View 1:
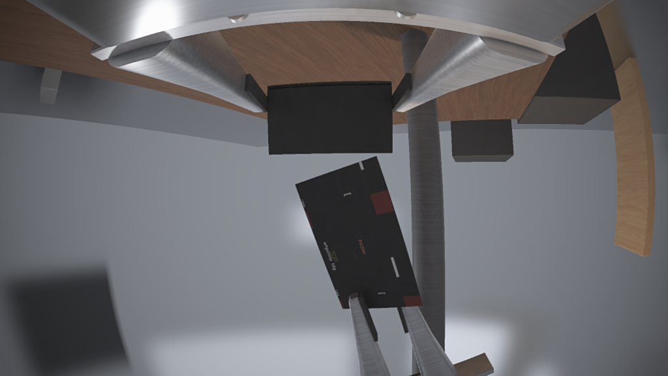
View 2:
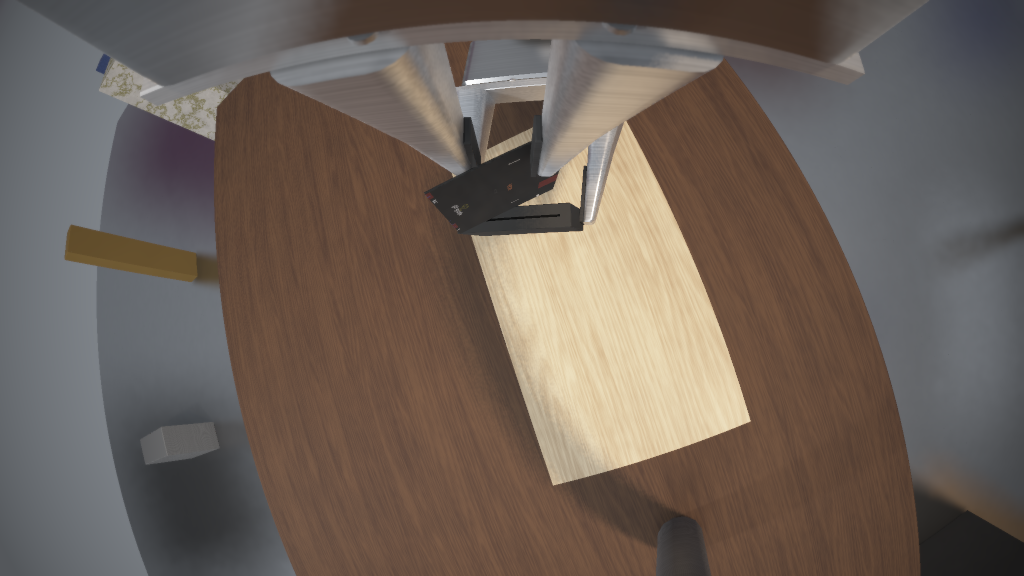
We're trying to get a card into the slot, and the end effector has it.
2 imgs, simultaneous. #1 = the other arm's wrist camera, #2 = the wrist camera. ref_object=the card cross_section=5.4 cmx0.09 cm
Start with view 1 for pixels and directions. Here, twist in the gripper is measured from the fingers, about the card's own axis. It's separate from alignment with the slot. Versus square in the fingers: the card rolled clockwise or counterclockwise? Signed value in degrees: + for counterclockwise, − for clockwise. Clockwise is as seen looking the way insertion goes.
25
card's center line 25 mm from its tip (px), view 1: (347, 214)

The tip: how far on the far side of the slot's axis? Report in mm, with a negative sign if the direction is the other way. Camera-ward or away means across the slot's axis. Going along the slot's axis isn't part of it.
-4

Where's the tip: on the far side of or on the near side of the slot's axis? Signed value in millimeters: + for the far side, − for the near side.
-4
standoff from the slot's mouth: 10 mm
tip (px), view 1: (331, 171)

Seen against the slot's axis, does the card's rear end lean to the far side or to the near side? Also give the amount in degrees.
7 deg to the near side
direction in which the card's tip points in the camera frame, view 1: [-0.33, -0.94, -0.07]
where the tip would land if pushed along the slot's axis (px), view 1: (331, 153)
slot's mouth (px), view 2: (511, 218)
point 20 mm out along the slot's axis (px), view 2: (497, 215)
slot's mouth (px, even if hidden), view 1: (330, 152)
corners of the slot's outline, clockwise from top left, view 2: (467, 220), (558, 214), (558, 216), (467, 222)
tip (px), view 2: (506, 210)

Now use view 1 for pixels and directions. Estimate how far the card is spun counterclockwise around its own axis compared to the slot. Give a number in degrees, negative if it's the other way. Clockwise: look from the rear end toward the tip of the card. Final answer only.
25

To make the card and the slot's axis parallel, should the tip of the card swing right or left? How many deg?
18 deg right

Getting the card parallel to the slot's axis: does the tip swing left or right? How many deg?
18 deg right
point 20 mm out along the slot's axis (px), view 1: (331, 189)
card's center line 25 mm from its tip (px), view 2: (505, 199)
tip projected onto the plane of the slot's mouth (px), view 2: (512, 212)
